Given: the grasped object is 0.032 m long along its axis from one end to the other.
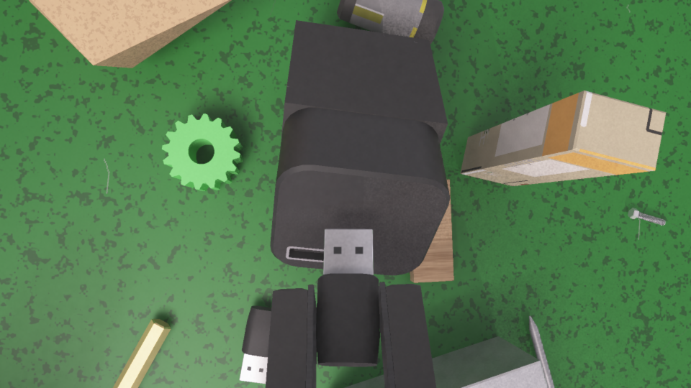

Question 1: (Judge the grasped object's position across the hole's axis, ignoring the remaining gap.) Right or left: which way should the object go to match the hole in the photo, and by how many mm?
Left, 10 mm
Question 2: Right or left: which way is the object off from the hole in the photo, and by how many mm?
Right, 10 mm
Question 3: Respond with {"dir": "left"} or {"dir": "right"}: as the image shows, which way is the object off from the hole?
{"dir": "right"}
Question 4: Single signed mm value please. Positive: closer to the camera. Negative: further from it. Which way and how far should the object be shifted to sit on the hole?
-23
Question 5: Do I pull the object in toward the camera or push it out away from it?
Push it out away from the camera, 23 mm.
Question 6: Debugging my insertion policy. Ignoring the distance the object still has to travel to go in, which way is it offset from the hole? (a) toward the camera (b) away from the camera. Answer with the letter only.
a
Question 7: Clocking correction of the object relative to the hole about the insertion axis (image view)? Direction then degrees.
CW 10 deg
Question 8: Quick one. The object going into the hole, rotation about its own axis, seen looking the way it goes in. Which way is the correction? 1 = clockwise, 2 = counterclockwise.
1
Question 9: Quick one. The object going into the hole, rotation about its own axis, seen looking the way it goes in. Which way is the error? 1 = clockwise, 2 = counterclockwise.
2
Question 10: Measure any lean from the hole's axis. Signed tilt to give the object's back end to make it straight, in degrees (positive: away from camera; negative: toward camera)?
-19°
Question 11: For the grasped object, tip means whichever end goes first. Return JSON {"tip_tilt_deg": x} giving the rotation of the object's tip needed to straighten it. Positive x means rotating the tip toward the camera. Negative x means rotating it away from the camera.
{"tip_tilt_deg": -19}
